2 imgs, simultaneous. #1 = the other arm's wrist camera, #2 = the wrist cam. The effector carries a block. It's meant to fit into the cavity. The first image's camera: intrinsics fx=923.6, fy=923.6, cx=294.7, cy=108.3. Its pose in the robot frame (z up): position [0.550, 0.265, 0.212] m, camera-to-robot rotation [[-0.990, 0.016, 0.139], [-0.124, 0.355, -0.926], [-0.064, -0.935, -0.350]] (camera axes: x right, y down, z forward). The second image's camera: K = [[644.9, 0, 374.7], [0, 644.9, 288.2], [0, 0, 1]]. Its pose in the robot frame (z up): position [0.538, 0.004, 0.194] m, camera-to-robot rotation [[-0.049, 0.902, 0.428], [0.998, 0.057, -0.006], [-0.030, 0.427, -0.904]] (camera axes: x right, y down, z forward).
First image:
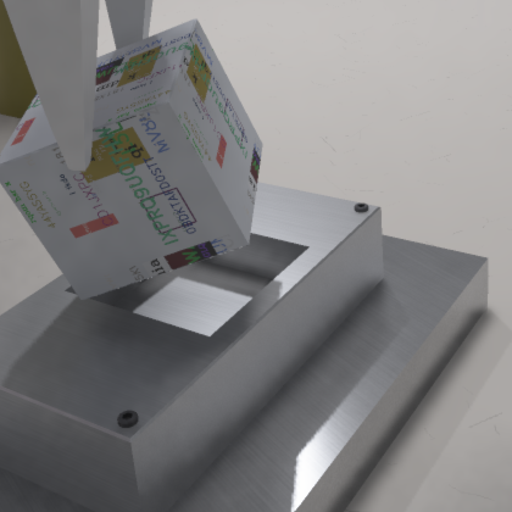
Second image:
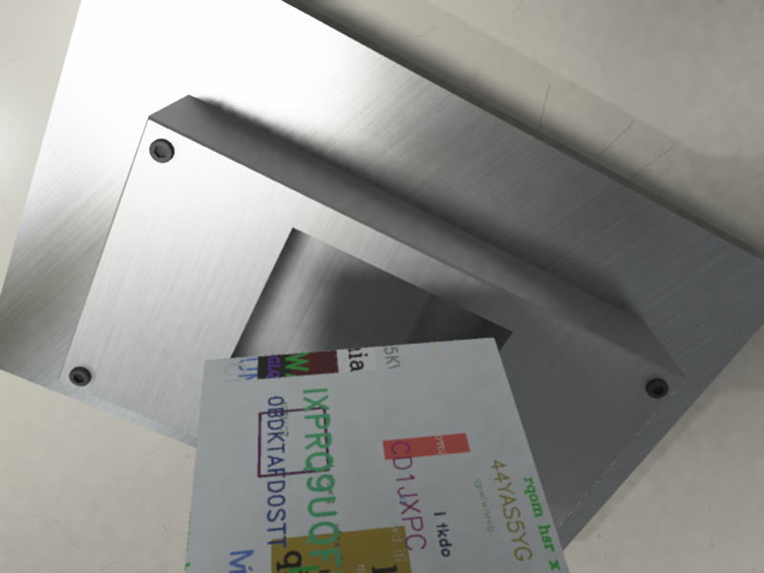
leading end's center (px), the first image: (178, 218)
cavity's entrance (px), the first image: (190, 268)
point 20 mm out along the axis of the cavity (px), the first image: (184, 215)
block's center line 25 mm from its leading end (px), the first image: (142, 159)
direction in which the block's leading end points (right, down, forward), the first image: [0.40, 0.81, 0.43]
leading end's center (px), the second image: (353, 427)
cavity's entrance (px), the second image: (352, 374)
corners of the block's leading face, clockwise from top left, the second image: (204, 358), (493, 335), (462, 478), (243, 500)
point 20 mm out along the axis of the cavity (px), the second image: (346, 422)
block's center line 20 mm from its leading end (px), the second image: (362, 509)
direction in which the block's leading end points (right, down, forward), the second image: [-0.11, -0.70, 0.70]
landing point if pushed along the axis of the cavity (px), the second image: (358, 380)
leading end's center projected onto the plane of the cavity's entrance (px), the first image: (184, 270)

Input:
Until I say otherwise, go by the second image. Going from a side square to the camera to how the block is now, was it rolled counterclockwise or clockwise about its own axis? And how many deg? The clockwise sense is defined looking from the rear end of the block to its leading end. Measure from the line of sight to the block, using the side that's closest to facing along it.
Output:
2.7° clockwise

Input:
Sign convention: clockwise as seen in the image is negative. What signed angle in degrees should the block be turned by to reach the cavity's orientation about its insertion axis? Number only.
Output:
-26.8

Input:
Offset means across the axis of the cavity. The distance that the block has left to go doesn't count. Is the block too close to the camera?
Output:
No.

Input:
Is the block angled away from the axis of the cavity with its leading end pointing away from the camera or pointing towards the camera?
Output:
towards

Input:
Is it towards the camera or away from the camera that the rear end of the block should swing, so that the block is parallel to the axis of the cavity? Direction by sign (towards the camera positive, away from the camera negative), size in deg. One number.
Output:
18.7

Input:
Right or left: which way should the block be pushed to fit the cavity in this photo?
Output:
It should be pushed to the left.

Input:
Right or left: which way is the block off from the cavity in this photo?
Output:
It's off to the right.
